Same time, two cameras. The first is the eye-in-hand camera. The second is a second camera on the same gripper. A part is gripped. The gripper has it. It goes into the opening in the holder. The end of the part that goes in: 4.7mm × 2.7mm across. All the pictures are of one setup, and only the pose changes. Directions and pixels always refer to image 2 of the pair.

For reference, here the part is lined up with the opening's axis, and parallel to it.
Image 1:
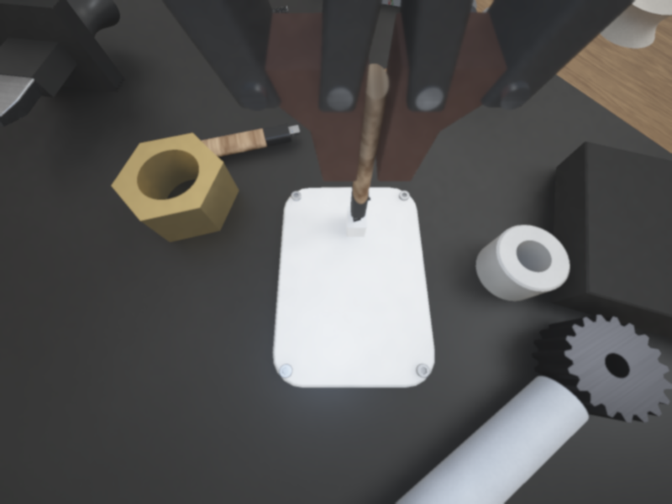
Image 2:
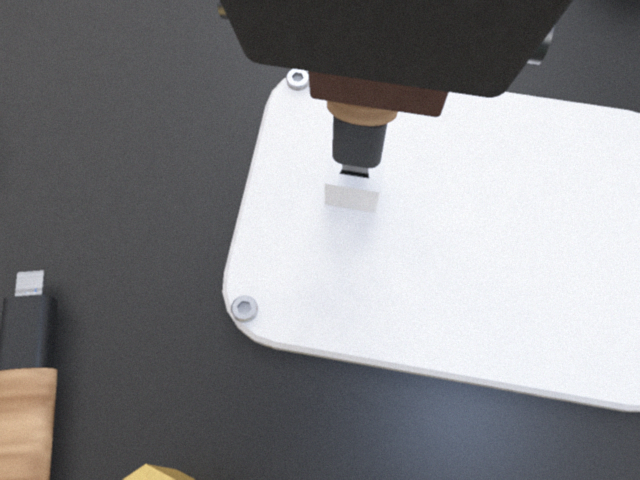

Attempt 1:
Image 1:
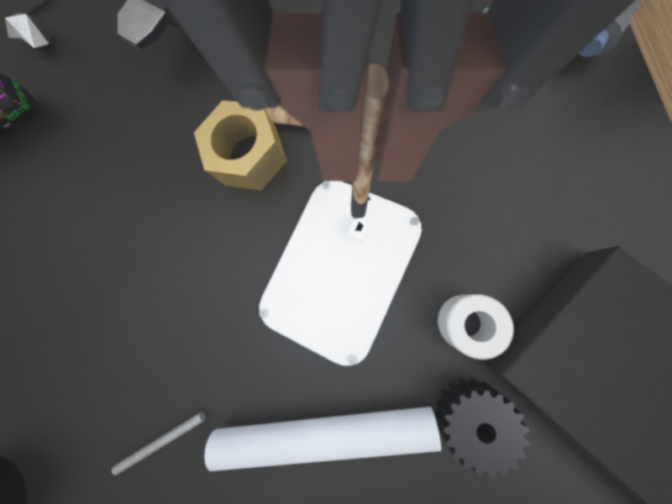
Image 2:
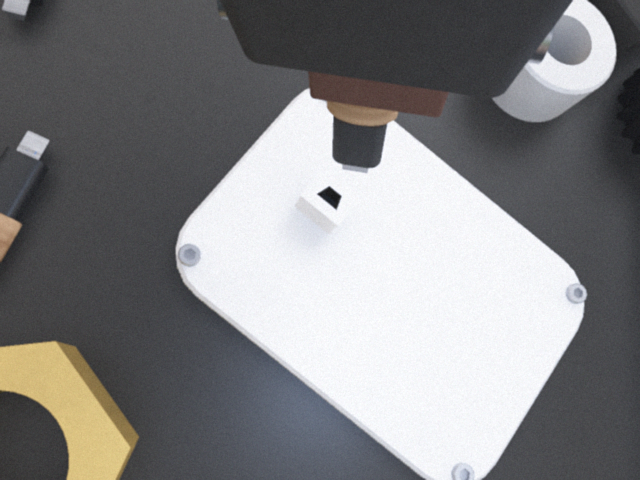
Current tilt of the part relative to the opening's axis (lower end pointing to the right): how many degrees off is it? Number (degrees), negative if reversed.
11
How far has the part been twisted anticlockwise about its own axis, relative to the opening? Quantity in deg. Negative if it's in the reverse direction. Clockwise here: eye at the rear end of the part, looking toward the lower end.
26
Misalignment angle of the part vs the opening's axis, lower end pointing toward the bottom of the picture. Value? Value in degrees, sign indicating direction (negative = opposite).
10
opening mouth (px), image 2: [331, 196]
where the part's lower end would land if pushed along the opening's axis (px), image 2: [330, 196]
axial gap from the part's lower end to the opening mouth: 20.7 mm

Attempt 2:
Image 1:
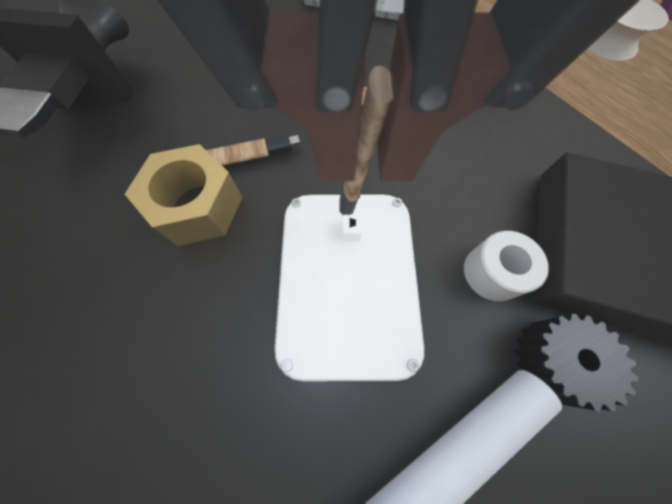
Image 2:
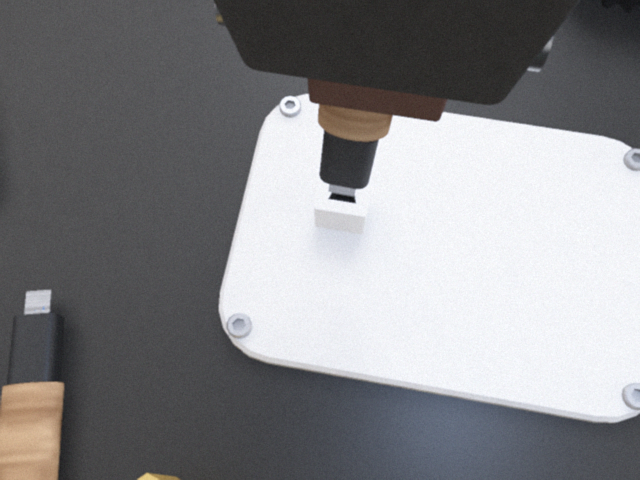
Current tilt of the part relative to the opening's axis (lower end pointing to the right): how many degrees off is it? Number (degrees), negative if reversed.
-3
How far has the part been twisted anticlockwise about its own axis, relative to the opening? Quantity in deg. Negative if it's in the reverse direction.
0
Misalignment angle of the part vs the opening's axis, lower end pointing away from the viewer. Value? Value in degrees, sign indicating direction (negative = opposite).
-6
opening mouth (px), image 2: [343, 193]
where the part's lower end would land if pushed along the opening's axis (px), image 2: [340, 211]
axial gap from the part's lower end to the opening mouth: 10.0 mm

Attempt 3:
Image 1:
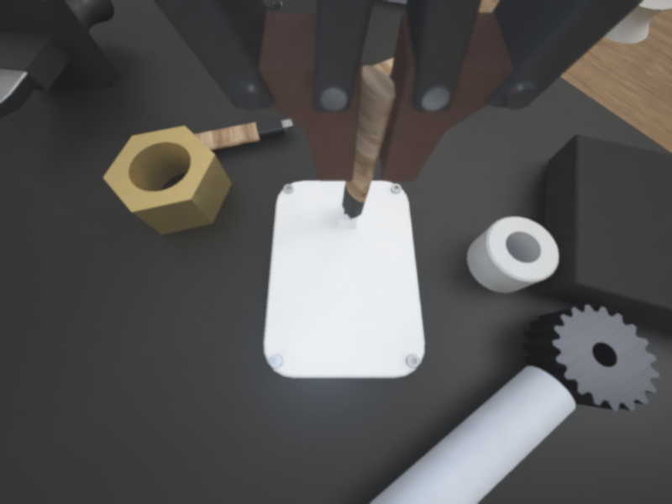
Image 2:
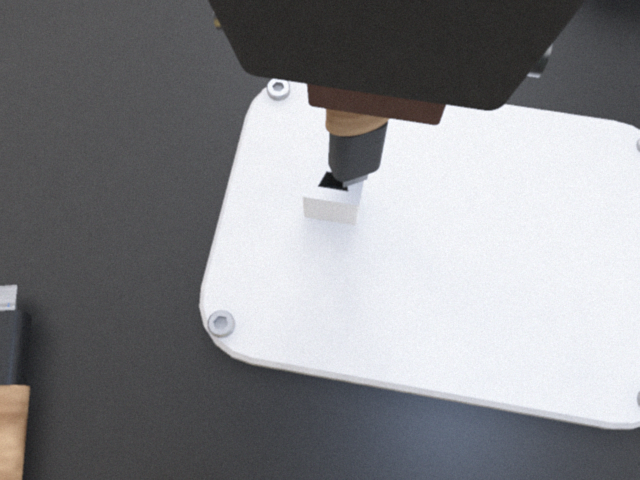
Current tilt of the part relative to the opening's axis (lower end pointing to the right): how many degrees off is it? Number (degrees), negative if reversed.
-1
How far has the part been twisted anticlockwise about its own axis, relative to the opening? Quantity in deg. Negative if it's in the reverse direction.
32
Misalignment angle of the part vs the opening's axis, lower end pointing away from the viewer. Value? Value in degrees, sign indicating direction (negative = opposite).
-3
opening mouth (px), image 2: [334, 180]
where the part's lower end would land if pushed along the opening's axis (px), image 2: [352, 178]
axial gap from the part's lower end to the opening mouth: 0.3 mm

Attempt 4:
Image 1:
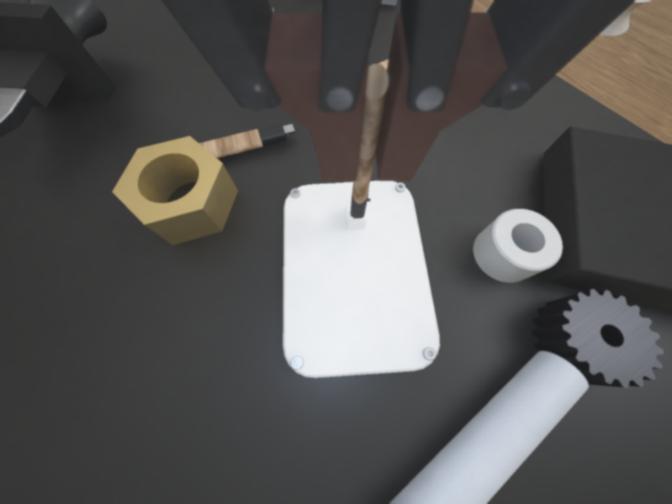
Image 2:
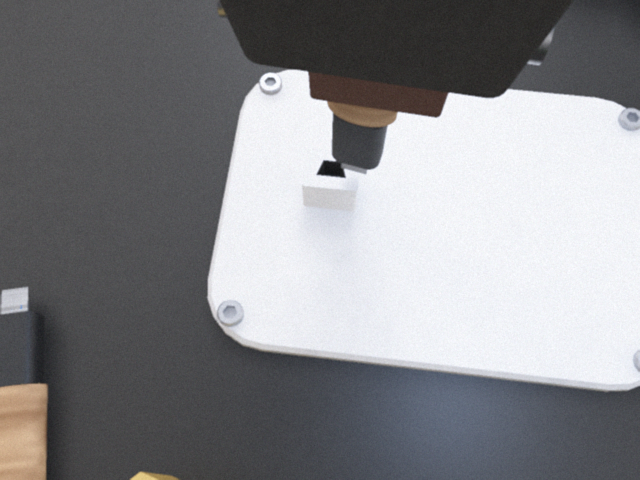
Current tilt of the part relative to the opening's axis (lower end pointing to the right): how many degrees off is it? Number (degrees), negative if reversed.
0
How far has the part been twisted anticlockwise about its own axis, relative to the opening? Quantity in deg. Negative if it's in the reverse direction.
-11
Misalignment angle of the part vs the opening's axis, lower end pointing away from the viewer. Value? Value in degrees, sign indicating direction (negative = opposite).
0
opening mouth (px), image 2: [331, 168]
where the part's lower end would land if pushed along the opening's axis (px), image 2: [355, 172]
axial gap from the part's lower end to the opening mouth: 2.8 mm

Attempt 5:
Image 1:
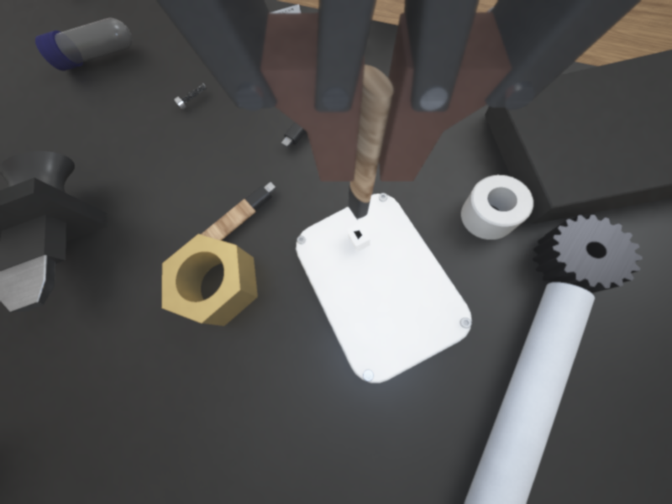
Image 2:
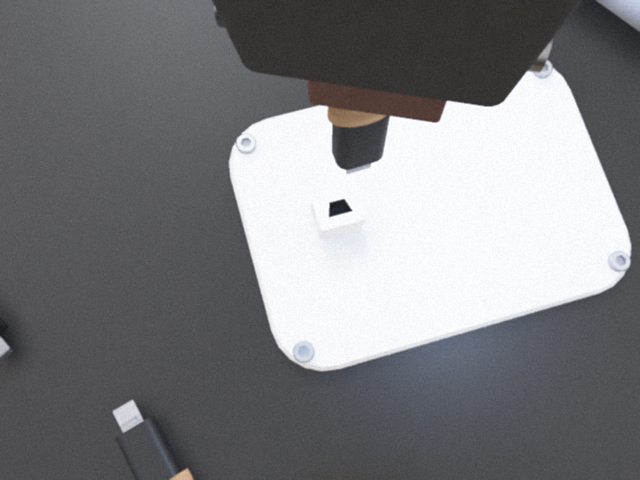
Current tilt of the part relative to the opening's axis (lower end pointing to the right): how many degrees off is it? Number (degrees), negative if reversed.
4
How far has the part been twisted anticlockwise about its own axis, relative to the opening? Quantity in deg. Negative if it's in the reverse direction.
2
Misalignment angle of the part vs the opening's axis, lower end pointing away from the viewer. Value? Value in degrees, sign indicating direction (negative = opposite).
-8
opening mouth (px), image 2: [338, 207]
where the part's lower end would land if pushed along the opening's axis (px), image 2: [346, 204]
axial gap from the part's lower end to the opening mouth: 24.2 mm
